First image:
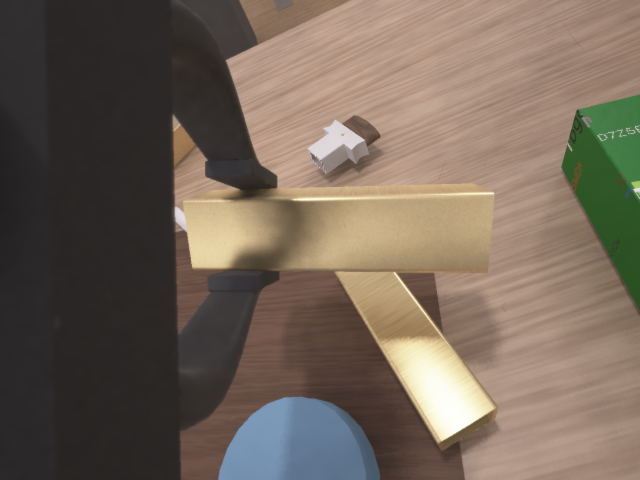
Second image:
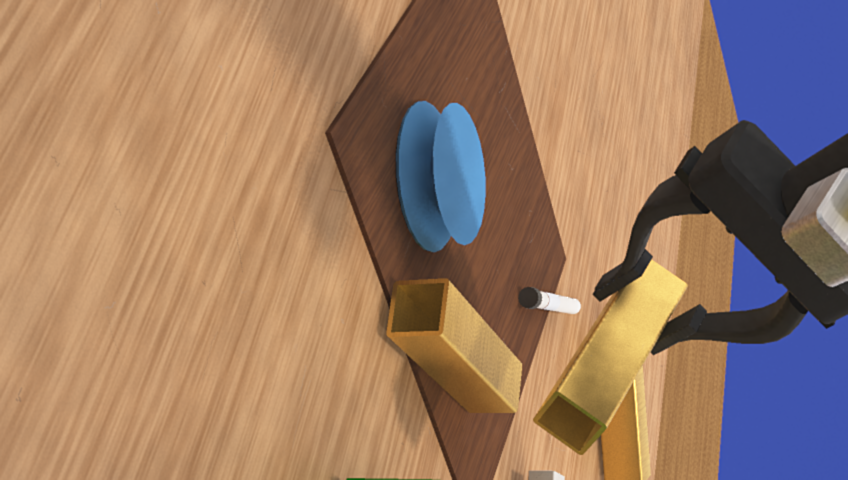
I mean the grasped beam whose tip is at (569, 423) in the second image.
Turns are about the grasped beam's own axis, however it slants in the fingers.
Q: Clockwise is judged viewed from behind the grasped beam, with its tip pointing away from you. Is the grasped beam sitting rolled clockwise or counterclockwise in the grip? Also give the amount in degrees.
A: clockwise, 15°
